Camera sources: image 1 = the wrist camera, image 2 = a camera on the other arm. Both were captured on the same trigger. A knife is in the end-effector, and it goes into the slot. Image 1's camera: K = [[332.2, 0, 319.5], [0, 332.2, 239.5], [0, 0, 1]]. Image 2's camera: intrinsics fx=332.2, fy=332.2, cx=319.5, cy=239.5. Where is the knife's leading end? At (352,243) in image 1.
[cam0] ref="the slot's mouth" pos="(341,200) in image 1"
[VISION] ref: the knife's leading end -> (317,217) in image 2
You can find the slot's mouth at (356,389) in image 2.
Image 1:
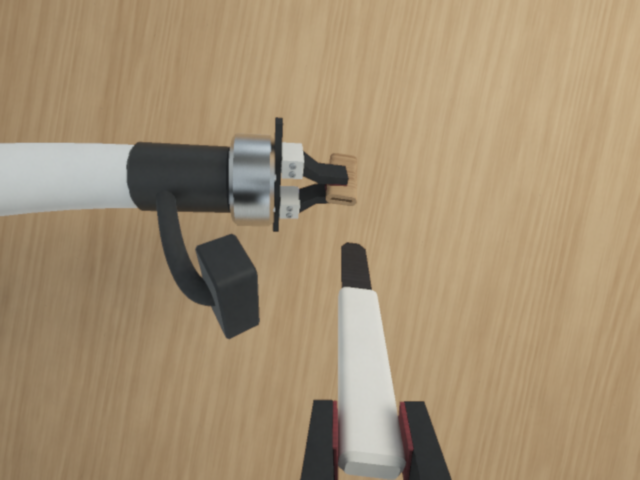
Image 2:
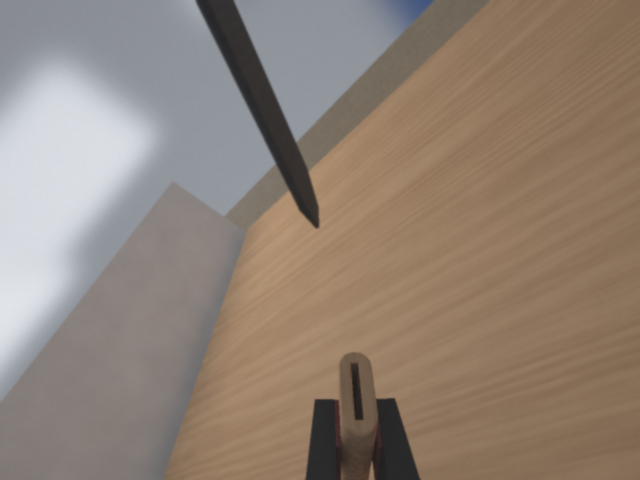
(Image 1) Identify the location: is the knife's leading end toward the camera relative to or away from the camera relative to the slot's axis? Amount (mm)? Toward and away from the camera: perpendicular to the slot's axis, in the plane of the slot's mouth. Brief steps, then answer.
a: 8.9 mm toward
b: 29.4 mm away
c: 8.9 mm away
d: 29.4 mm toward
Image 1: tip at (352,243), slot at (341,200)
Image 2: tip at (317,217), slot at (356,389)
Let g be the gap along the axis, d the offset away from image 1's camera, and s the offset to the right in image 1
s ≈ 9.7 mm
In image 1 it looks 29.9 mm out along the axis: 0.63 g + 0.77 d - 0.02 s = 29.9
In image 2 it looks -11.4 mm across the axis (right is positive): 0.95 d - 0.3 s = -11.4
Solving: g = 58.7 mm, d = -8.9 mm
So: a
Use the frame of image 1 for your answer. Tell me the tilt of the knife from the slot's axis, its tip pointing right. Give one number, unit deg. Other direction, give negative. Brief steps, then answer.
Tip at (352,243)
50 mm back along its center line: (356,283)
If it were straight, that would be at (352,303)
The difference has a component of 2.8 px right
At about 1.7 px/mm, that's 2.8 / 1.7 = 1.6 mm
Its back end leans asin(1.6 / 50) = 2° that way, so its tip points left
So: -2
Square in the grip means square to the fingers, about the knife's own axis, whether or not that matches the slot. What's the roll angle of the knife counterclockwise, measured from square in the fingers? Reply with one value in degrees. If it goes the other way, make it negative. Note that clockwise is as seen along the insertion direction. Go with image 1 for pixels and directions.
-9
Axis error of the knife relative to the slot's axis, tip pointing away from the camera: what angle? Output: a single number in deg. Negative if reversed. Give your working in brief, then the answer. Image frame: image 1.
If it were straight, the knife would be seen about 47° from end-on
It's seen about 28° from end-on
Its back end leans 47 - 28 = 19° toward the camera, so its tip points away from the camera
So: 19
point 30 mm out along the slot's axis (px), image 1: (340,224)
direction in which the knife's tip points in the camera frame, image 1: [0.05, -0.46, 0.89]
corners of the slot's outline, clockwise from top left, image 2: (350,362), (358,362), (364,419), (355,419)
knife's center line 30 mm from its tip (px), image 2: (255,82)
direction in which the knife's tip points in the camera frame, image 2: [0.35, 0.74, 0.58]
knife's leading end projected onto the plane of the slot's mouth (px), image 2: (323,365)
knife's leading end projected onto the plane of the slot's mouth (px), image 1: (353,192)
